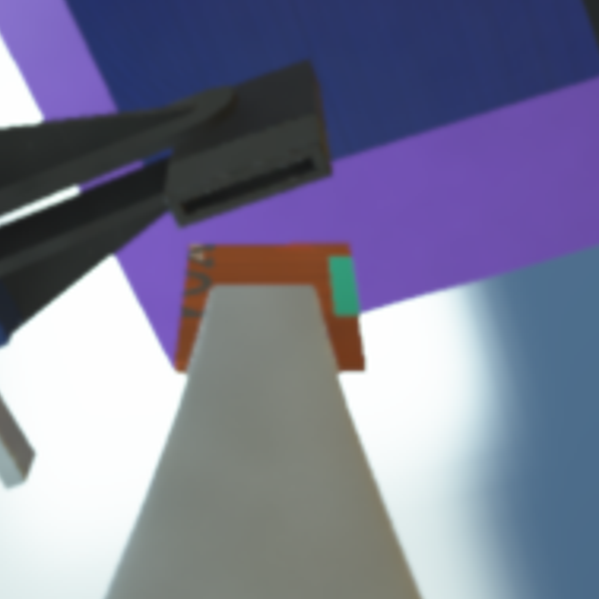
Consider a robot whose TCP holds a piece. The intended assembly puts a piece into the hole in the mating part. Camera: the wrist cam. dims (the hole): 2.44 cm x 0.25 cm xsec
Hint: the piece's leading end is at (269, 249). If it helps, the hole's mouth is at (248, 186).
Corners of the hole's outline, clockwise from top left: (180, 203), (311, 157), (316, 169), (185, 215)
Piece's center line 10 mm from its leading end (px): (270, 281)
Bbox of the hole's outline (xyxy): [180, 157, 316, 215]
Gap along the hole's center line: 28.2 mm
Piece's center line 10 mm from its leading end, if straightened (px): (270, 281)
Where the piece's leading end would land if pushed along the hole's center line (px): (268, 173)

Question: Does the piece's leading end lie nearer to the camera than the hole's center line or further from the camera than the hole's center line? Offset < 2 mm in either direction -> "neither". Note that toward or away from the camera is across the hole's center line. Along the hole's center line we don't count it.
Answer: Nearer

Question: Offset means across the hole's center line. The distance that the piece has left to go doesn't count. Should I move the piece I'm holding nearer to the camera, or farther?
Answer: I should move it farther.

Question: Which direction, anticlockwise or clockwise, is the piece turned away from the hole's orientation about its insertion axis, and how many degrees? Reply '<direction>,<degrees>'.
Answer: clockwise,21

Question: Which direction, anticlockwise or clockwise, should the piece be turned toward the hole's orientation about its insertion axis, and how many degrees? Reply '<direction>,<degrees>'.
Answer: anticlockwise,21

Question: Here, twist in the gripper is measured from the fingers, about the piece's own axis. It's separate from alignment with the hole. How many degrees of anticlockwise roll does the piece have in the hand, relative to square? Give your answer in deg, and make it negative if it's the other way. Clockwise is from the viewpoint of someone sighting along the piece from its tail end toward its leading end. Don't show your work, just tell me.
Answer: 0

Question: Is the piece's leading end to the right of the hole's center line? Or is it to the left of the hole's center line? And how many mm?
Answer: Right, 3.5 mm

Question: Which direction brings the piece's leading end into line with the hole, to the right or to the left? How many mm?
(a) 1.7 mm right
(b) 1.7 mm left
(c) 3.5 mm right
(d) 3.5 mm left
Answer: d
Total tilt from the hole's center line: 0°
